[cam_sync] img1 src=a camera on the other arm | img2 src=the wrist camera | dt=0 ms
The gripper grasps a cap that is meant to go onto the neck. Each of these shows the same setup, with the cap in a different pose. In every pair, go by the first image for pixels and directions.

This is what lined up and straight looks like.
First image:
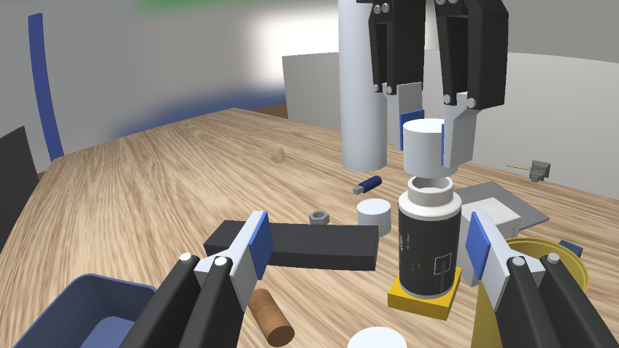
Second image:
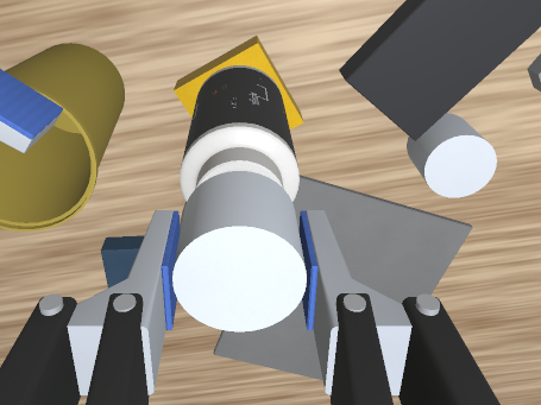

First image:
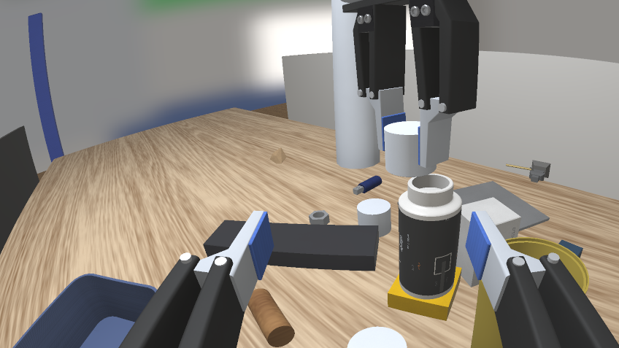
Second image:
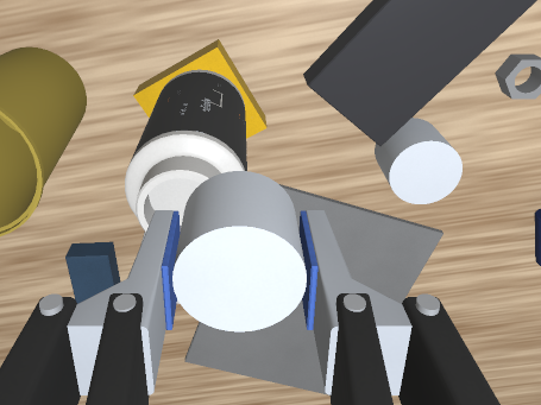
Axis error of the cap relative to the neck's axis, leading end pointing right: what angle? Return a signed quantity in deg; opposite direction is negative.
0

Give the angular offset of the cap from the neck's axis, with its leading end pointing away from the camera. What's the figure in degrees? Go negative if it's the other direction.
0

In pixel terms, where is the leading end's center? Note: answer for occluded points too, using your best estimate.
(410, 167)

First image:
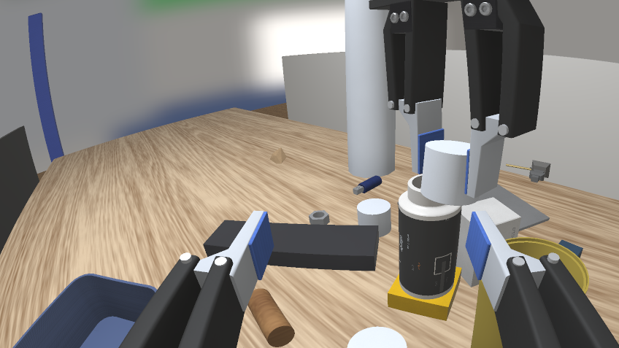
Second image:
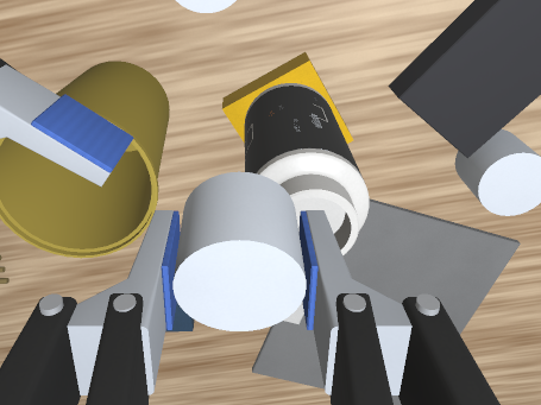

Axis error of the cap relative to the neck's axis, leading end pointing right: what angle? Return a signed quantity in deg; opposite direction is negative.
-5

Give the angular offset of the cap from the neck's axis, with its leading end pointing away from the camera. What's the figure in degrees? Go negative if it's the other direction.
-6

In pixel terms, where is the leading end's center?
(449, 193)
